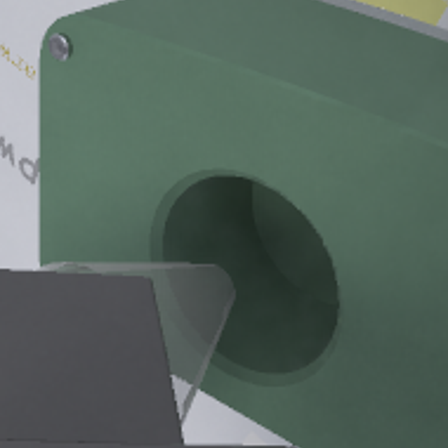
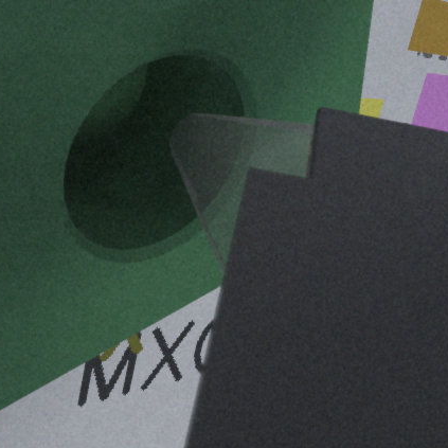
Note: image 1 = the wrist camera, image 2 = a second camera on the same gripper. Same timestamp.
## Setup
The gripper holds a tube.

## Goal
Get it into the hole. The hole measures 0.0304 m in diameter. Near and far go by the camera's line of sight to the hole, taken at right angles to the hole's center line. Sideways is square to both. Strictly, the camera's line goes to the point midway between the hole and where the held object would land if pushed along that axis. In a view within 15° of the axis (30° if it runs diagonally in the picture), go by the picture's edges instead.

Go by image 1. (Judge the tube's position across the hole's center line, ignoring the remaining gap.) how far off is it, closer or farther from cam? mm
farther, 4.6 mm
